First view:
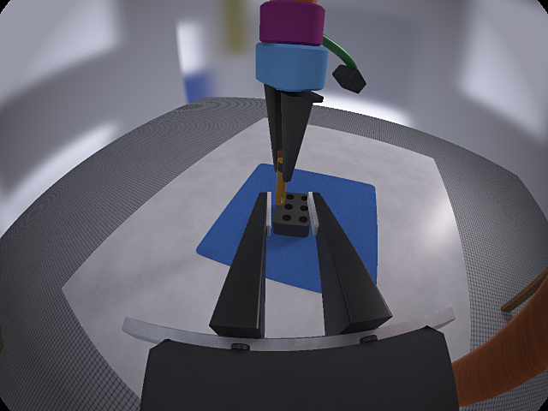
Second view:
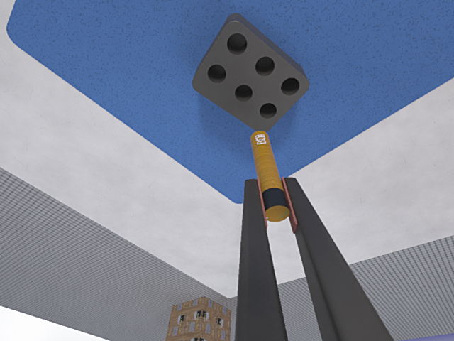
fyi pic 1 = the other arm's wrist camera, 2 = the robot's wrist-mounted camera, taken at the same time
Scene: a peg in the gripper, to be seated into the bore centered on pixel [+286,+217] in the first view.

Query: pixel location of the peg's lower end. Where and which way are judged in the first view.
(280, 202)

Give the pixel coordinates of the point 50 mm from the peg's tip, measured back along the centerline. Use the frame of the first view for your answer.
(281, 177)

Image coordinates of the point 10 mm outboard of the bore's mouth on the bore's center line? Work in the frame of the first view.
(287, 213)

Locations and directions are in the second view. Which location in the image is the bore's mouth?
(268, 110)

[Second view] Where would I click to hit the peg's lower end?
(259, 138)

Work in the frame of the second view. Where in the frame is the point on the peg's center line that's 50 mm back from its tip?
(269, 180)

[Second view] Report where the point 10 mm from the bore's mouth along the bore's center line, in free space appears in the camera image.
(268, 116)

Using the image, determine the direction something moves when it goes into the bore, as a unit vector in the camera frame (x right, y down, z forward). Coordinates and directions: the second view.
[0.05, -0.66, 0.75]

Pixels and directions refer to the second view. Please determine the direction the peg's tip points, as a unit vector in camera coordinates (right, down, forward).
[-0.04, -0.66, 0.75]

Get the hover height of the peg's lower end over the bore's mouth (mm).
30.8 mm

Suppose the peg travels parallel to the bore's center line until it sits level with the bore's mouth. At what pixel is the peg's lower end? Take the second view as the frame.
(257, 119)

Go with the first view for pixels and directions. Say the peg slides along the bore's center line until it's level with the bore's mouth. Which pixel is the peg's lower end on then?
(279, 216)

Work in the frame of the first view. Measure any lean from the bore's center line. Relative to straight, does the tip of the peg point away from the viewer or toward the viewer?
away

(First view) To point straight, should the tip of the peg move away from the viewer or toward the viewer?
toward

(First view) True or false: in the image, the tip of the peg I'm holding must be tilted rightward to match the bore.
True

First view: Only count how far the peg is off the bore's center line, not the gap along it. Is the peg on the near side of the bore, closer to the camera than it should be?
No

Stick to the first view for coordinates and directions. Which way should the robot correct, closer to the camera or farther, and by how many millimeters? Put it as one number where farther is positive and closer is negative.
-3.2 mm

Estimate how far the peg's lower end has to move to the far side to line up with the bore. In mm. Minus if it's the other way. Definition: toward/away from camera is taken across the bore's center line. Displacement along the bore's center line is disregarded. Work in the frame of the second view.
-6.8

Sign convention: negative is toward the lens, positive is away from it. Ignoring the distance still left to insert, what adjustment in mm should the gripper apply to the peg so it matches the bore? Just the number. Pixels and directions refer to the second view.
-6.8
